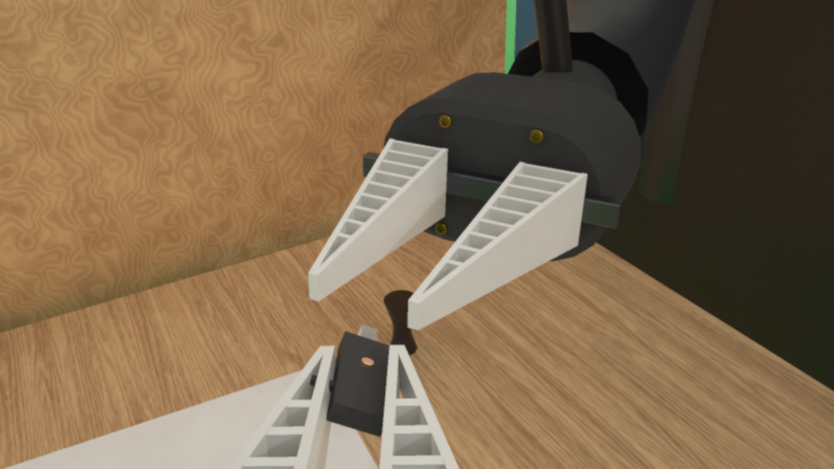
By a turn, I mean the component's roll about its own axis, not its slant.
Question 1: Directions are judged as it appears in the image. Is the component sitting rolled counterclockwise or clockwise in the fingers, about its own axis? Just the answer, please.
clockwise
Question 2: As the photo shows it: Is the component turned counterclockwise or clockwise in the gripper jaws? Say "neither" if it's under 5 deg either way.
clockwise
